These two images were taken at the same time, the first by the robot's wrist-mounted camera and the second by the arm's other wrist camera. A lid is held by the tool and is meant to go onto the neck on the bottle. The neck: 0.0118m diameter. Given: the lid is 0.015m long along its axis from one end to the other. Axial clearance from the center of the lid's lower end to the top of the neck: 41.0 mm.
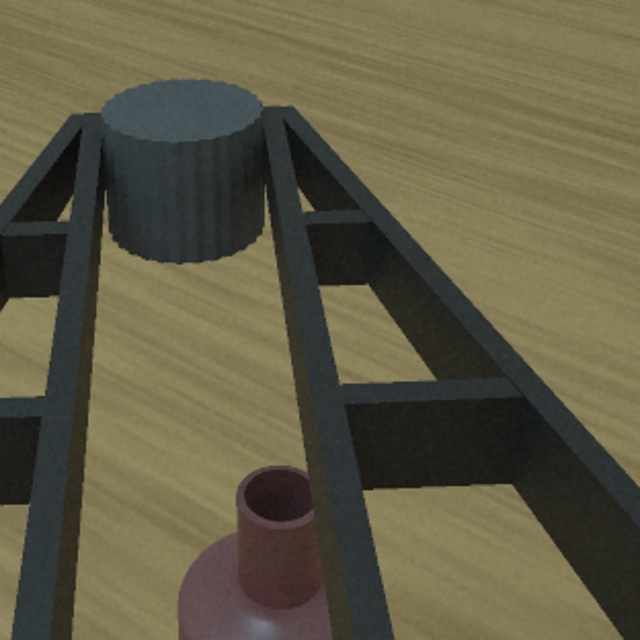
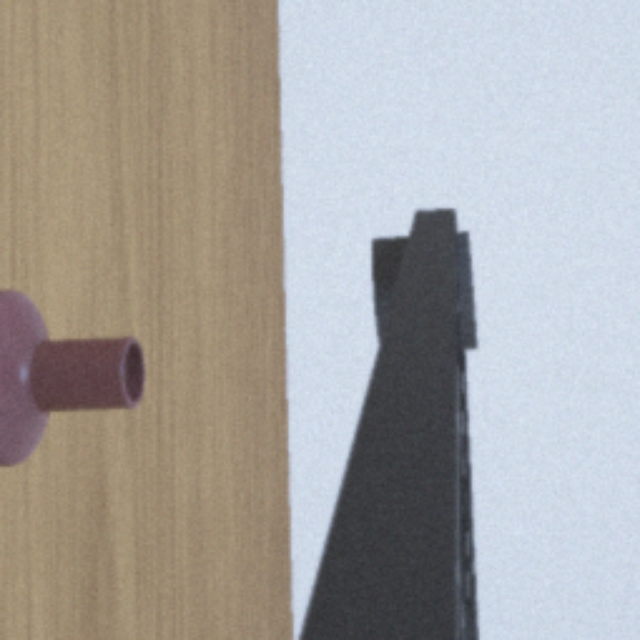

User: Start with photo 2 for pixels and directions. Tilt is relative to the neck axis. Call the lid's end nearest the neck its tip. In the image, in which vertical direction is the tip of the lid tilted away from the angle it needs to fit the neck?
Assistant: Down
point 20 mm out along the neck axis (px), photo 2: (255,367)
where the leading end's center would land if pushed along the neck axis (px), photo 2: (122,307)
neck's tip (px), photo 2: (134,372)
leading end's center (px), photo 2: (377,297)
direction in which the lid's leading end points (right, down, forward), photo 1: [0.03, 0.92, 0.40]
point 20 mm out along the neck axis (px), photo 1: (280,375)

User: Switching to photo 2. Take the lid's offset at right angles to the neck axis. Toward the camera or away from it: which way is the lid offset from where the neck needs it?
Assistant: Toward

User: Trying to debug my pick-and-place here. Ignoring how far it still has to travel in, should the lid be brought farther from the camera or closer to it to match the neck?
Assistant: Farther
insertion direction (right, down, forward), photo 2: [-1.00, 0.04, 0.05]
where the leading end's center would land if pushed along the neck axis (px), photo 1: (196,482)
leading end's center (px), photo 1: (186,224)

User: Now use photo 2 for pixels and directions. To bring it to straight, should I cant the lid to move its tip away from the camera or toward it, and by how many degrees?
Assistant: Tip away from the camera, 2°

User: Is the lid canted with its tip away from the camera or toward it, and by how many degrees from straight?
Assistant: Tip toward the camera, 2°
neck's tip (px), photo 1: (280,494)
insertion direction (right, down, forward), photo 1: [0.03, 0.89, 0.45]
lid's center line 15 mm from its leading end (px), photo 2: (472,290)
